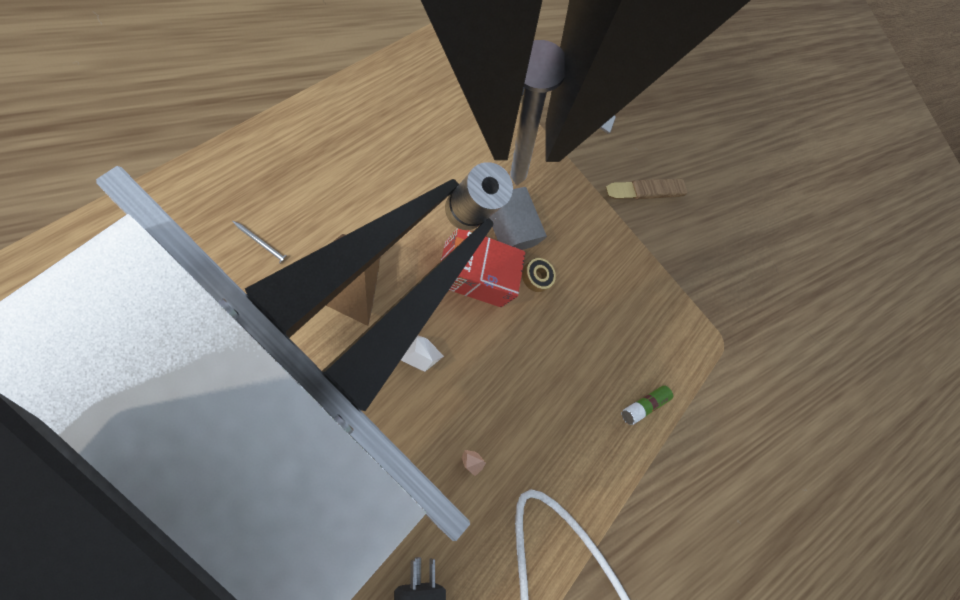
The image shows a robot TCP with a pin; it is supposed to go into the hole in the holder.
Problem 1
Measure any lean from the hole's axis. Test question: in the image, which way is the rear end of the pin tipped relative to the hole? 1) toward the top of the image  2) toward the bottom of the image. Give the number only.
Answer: 1

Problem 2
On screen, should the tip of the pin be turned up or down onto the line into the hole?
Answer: up

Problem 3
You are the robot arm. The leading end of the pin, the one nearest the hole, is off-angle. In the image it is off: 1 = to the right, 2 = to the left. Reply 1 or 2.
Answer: 1

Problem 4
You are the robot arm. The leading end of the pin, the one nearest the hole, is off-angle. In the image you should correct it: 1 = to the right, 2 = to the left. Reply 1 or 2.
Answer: 2

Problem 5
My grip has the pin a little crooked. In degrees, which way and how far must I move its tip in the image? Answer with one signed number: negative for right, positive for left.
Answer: 17°

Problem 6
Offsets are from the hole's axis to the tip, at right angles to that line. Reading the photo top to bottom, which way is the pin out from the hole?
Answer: Toward the bottom
